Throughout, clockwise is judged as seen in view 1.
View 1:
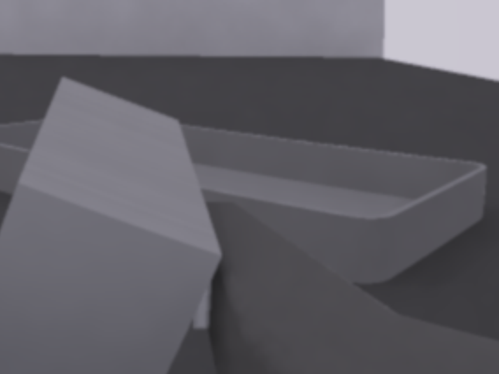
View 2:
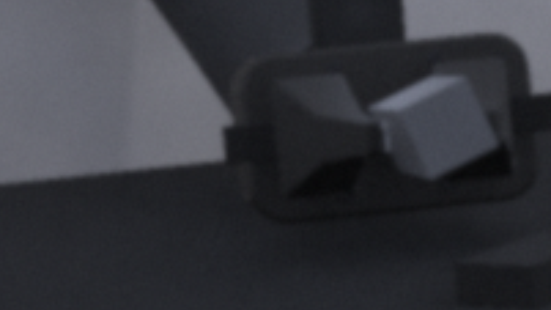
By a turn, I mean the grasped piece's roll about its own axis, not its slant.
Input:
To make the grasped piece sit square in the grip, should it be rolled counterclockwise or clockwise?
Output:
Counterclockwise
